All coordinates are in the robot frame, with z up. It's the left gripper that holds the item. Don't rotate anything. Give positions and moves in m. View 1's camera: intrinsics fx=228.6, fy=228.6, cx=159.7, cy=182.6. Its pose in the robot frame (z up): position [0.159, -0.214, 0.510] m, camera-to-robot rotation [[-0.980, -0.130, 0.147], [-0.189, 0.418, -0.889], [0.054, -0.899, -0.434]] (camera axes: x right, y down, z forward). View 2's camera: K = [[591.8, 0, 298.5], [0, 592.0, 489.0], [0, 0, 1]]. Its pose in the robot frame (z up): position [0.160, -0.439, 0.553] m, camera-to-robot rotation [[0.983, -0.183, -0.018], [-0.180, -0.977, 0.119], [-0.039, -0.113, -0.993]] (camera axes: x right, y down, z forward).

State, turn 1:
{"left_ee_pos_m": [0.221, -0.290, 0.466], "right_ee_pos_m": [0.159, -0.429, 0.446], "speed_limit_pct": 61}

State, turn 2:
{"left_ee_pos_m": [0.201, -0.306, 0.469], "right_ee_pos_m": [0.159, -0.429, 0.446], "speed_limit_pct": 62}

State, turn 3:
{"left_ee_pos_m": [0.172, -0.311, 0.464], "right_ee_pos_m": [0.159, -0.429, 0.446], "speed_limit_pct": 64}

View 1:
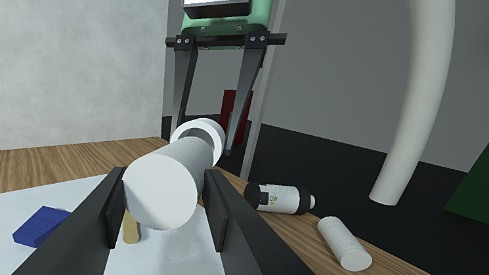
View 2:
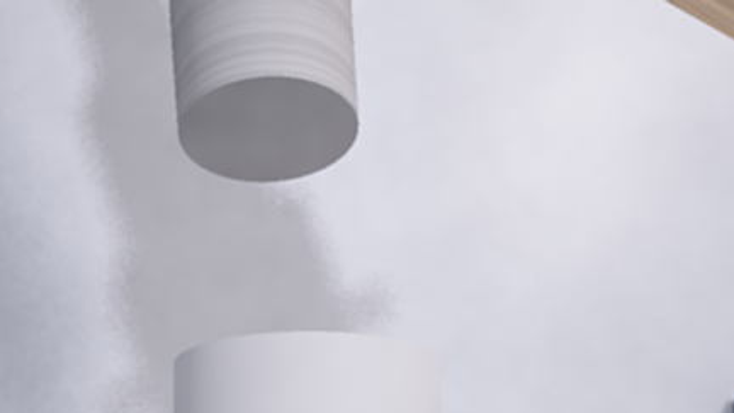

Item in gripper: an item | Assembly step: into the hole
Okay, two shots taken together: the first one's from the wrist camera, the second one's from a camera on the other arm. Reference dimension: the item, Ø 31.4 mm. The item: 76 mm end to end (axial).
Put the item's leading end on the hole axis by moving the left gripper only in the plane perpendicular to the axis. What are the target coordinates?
[0.178, -0.312, 0.464]
